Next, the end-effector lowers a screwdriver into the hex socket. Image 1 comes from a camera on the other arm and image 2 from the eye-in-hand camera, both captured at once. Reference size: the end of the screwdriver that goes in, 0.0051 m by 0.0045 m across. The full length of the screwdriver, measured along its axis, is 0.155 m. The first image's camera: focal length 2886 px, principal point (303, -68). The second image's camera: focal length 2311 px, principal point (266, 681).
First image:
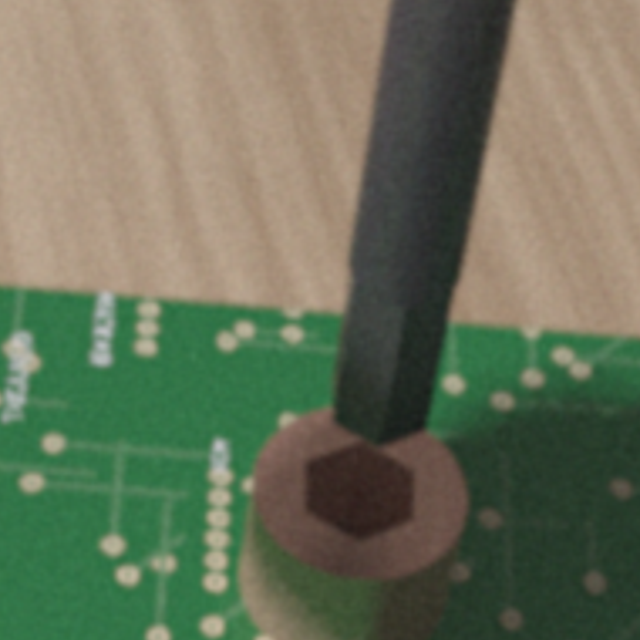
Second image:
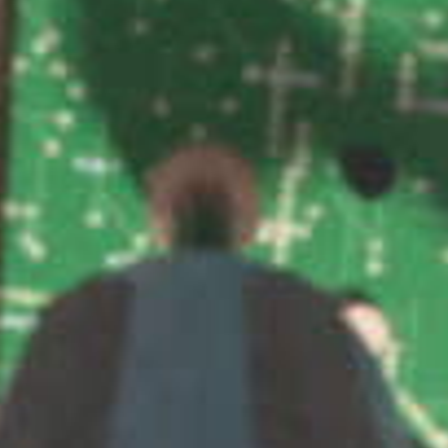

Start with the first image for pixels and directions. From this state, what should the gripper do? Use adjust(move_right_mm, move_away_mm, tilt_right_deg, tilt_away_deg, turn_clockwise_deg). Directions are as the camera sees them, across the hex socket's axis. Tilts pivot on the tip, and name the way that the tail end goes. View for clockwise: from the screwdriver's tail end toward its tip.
adjust(-0.2, 0.0, 0, 0, 0)
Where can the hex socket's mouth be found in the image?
(359, 490)
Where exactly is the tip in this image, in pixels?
(378, 409)
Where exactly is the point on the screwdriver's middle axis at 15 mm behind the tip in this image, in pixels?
(419, 185)
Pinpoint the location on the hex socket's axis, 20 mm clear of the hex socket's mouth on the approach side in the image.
(412, 202)
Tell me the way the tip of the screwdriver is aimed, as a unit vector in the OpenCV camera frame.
[-0.10, 0.75, 0.65]
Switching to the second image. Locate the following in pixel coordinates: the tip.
(203, 218)
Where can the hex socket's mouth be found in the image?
(203, 210)
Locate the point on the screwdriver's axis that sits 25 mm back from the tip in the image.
(202, 269)
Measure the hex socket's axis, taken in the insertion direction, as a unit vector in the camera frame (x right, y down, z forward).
[-0.02, -0.34, 0.94]
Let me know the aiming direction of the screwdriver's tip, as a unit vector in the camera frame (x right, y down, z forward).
[-0.02, -0.34, 0.94]
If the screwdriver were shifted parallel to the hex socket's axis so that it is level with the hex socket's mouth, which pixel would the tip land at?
(203, 207)
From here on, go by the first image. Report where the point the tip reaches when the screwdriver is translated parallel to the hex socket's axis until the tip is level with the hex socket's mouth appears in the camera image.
(363, 491)
